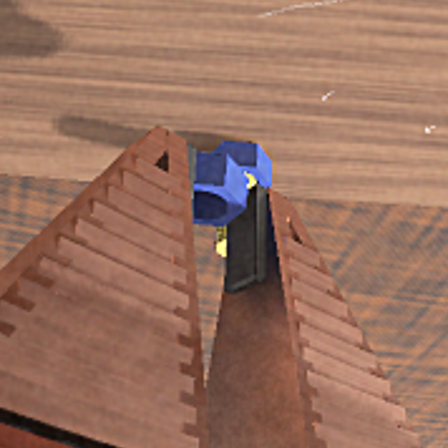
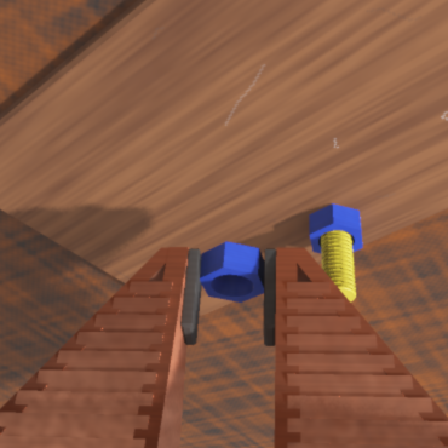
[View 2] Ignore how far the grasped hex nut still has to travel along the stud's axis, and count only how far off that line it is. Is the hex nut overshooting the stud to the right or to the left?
left
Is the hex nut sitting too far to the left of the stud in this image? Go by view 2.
Yes
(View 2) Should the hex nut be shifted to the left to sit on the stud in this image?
No
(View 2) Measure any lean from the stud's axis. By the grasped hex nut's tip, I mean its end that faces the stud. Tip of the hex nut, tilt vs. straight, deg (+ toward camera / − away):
3°
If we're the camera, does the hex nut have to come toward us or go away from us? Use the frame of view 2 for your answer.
away from us
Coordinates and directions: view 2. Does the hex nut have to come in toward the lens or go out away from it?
out
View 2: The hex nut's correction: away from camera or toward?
Away from the camera.
